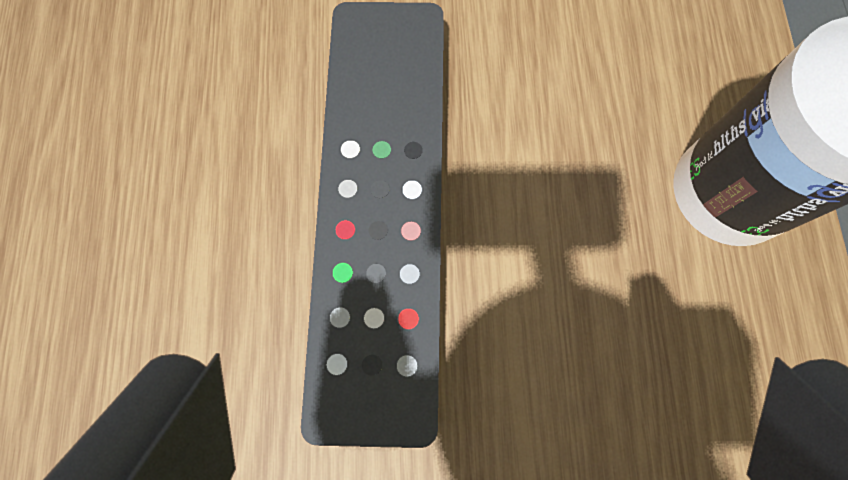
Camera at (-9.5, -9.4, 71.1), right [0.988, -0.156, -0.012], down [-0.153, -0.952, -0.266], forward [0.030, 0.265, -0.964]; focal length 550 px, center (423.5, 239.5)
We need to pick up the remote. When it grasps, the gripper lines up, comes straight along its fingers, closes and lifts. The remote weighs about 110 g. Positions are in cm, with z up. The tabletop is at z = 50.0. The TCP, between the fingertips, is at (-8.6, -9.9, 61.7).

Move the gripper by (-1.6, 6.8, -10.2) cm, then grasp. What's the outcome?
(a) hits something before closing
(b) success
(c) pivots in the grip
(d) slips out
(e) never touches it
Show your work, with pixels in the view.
Open fingertips: (271, 221) and (501, 222)
Their height above the table: 1.5 cm
Way in: clear.
The fingers overlap it by 1.1 cm from their tips.
Width at the pads: 4.5 cm
Once gripped, the pads press on it head-on.
Weight: about 110 g
Center of mass: (381, 207)
The pads can hold that.
Answer: b

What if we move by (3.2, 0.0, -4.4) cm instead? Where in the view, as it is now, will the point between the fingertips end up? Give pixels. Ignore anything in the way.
(603, 386)

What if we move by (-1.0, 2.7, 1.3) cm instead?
(405, 246)

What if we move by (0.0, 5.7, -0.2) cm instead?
(435, 110)

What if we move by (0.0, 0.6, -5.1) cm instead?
(465, 381)

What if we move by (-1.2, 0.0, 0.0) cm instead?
(417, 427)

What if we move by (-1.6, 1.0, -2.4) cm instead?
(396, 372)
